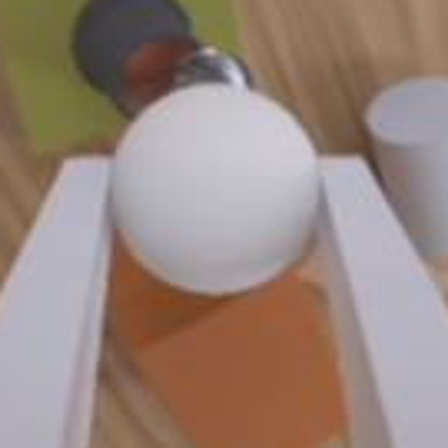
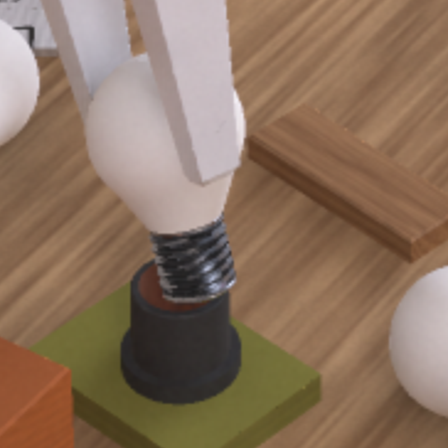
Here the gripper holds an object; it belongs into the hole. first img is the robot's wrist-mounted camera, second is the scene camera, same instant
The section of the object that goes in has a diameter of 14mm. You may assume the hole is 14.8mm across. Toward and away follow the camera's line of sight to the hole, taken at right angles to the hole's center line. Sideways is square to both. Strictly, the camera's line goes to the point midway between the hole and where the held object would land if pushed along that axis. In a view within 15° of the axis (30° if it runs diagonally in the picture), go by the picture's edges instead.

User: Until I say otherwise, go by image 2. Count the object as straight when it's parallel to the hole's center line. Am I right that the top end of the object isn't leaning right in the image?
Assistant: Yes
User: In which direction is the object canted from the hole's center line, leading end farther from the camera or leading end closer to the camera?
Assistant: Closer
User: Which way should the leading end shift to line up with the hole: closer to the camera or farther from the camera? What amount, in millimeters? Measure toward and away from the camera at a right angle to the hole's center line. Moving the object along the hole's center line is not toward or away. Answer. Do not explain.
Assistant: 6.2 mm farther
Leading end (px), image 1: (211, 85)
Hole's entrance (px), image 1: (161, 80)
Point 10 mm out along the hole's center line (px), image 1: (181, 106)
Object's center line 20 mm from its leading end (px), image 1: (213, 147)
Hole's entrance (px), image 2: (179, 284)
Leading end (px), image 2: (200, 287)
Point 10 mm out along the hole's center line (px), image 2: (179, 241)
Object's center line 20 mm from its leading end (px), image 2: (177, 185)
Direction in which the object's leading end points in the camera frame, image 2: [0.17, 0.95, 0.25]
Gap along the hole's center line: 4.3 mm
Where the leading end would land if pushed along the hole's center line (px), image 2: (200, 306)
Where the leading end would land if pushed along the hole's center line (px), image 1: (202, 75)
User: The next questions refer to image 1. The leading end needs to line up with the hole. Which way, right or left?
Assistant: Left
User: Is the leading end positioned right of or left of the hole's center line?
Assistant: Right
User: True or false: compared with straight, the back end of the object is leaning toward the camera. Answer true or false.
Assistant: true
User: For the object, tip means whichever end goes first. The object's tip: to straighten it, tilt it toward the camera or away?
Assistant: Toward, by 11.9°.
